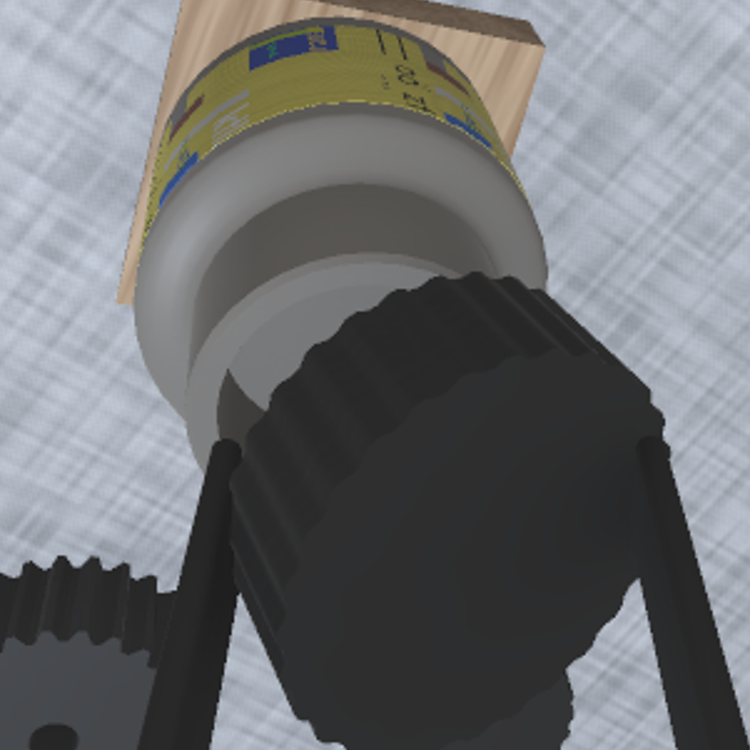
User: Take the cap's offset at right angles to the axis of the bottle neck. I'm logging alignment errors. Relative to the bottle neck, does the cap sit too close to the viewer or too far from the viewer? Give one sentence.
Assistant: It sits too far from the viewer.
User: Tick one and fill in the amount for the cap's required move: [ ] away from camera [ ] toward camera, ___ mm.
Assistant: Toward camera, 1 mm
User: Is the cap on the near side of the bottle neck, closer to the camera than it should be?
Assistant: No
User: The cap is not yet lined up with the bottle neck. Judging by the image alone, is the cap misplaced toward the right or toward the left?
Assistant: Toward the right
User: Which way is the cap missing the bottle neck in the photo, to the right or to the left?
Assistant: It's missing it to the right.
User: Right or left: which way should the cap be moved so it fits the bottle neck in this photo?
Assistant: left
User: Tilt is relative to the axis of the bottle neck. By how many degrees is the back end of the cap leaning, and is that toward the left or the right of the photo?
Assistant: 20°, toward the right.
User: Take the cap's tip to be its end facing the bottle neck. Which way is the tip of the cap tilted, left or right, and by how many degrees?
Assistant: Left, 20 degrees
